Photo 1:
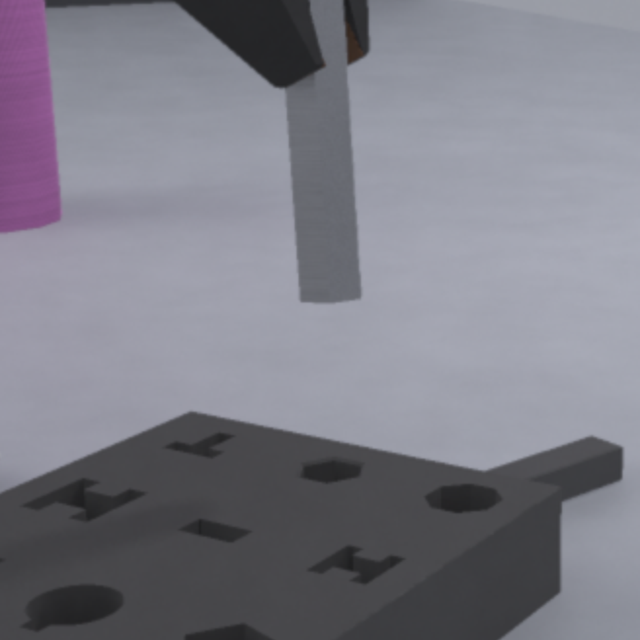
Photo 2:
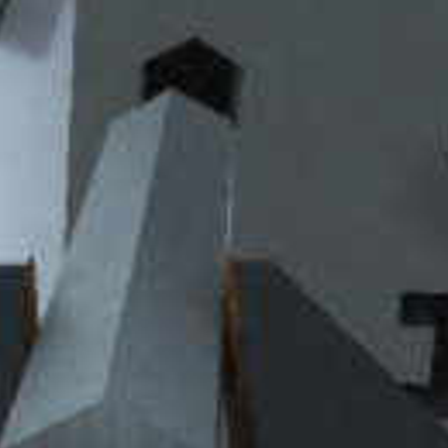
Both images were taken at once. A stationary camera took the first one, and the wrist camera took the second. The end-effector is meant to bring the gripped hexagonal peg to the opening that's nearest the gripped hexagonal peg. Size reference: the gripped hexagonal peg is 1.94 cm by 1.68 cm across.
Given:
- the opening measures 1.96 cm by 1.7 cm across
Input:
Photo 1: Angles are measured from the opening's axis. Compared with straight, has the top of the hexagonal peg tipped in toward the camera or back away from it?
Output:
It has tipped 5 degrees back away from the camera.

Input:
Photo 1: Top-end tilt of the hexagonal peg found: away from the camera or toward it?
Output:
The top end is tilted 5° away from the camera.

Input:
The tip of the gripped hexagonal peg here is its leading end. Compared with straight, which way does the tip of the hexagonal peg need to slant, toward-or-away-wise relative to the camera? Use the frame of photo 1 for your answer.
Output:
Away from the camera

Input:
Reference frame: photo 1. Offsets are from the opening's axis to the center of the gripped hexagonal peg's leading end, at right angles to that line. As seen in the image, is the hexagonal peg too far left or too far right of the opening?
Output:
Too far right

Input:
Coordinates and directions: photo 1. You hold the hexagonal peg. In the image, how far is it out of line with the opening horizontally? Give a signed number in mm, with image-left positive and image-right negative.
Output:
-1.7 mm

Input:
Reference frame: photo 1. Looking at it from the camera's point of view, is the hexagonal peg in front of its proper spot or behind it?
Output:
behind

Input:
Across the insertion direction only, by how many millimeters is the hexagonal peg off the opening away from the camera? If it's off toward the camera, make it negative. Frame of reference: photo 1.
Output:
+3.1 mm

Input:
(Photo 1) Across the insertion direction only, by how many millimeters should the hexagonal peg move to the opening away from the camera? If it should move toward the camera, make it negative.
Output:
-3.1 mm

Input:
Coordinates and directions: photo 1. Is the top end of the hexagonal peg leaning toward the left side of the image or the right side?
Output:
Left side

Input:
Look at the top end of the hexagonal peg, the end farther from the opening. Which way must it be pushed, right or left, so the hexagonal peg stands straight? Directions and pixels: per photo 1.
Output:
Right

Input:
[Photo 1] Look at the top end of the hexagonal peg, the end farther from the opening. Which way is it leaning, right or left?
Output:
Left
